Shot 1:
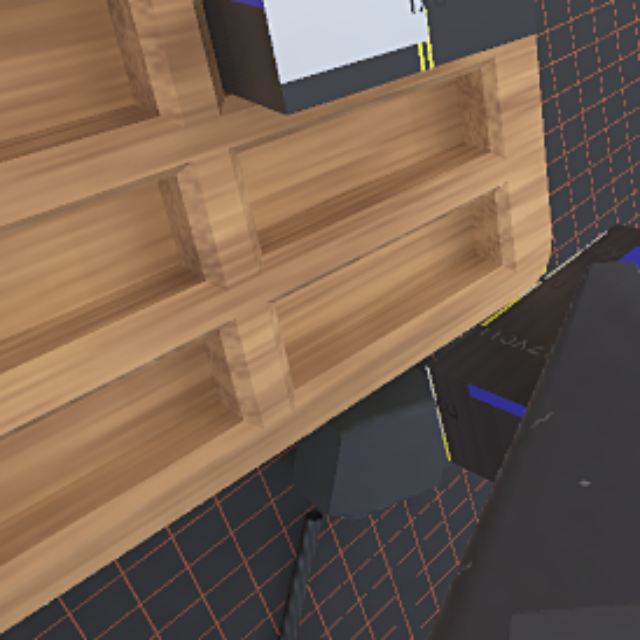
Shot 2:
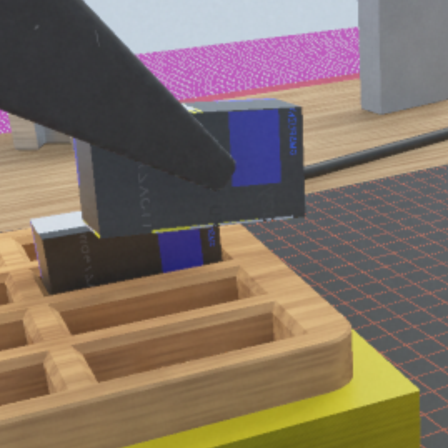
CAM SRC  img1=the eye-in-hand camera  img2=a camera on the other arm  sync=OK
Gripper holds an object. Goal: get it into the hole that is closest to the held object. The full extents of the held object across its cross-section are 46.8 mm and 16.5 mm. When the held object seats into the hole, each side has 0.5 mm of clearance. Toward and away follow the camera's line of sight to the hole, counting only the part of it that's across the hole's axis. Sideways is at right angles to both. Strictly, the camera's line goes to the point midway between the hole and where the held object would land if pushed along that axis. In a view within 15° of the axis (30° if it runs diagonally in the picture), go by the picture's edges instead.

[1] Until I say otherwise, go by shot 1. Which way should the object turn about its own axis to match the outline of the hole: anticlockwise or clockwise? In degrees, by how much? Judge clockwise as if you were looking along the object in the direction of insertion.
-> 0.6° clockwise

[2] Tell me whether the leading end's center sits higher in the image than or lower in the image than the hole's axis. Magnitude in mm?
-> 3.8 mm higher

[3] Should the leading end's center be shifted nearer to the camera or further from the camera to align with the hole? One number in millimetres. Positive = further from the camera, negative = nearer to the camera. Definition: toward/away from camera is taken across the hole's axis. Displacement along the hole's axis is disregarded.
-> -2.8

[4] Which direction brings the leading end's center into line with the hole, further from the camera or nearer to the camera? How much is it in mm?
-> 2.8 mm nearer

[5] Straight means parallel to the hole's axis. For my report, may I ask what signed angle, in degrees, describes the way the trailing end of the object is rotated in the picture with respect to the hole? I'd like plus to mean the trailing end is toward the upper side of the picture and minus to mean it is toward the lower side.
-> +7.0°
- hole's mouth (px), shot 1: (410, 285)
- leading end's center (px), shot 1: (541, 328)
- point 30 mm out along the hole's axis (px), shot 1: (524, 346)
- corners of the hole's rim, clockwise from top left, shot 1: (280, 307), (501, 194), (509, 268), (300, 395)
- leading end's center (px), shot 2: (195, 219)
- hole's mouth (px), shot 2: (190, 339)
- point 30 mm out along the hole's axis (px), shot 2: (175, 220)
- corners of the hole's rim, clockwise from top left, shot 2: (80, 346), (271, 305), (297, 331), (98, 378)
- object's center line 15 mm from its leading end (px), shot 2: (191, 153)
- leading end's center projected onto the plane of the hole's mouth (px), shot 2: (209, 334)
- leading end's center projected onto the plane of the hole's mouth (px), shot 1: (430, 272)
